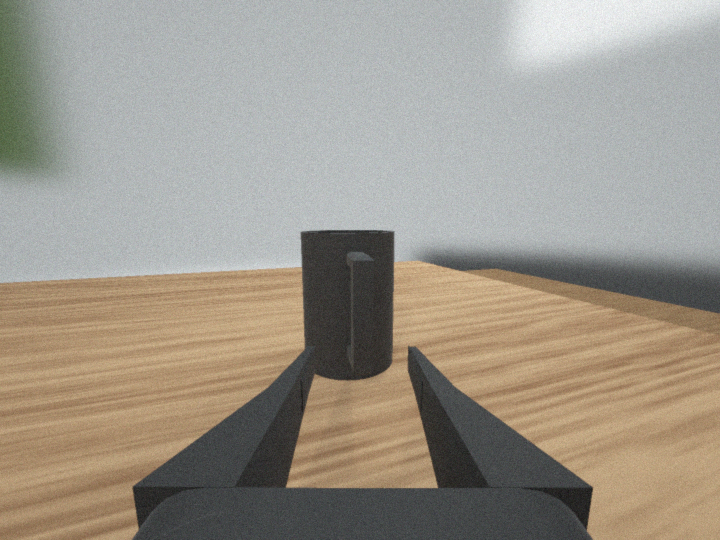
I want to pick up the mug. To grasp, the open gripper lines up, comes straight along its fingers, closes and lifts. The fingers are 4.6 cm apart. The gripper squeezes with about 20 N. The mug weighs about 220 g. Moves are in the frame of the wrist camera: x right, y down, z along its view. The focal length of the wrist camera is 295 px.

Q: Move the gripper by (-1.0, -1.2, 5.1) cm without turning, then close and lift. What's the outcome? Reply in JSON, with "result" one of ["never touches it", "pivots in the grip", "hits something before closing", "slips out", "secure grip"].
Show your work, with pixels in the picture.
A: Open fingertips: (312, 317) and (380, 317)
Their height above the table: 4.6 cm
Way in: clear.
The fingers overlap it by 2.8 cm from their tips.
Width at the pads: 1.2 cm
Once gripped, the pads press on it head-on.
Weight: about 220 g
Center of mass: (349, 306)
The pads can hold that.
Answer: {"result": "secure grip"}

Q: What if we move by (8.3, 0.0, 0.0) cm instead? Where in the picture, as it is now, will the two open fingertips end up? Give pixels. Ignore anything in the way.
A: (480, 357) and (573, 357)

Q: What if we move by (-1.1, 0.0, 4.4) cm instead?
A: (308, 337) and (379, 337)

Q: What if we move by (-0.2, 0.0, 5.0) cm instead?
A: (323, 335) and (392, 335)
